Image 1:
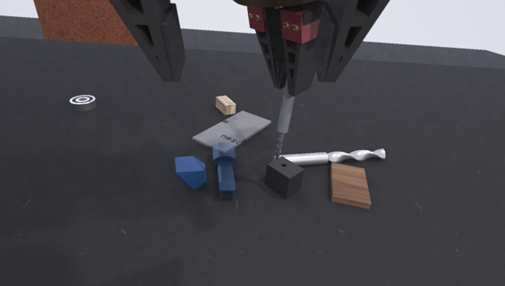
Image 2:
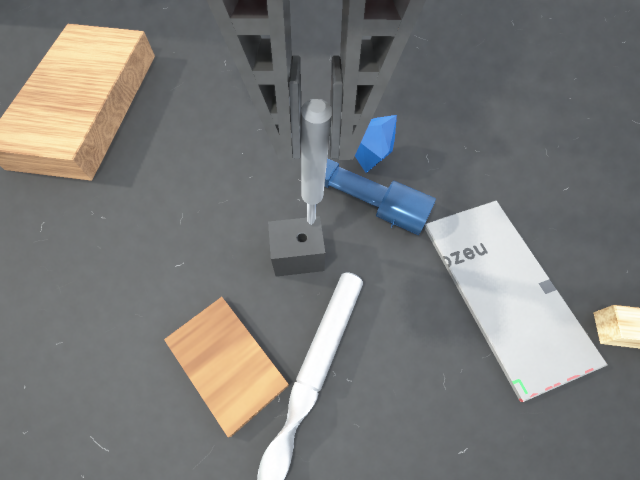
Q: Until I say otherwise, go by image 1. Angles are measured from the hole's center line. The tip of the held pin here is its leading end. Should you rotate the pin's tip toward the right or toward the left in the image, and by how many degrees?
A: Toward the right, 2°
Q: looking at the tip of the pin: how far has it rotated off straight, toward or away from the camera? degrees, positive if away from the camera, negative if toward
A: -5°
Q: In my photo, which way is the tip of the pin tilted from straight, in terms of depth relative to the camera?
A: Toward the camera
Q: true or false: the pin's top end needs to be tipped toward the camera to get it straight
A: true
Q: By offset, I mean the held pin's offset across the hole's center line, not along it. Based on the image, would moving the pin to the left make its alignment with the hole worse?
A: Yes
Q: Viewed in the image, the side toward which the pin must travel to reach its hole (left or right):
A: Right
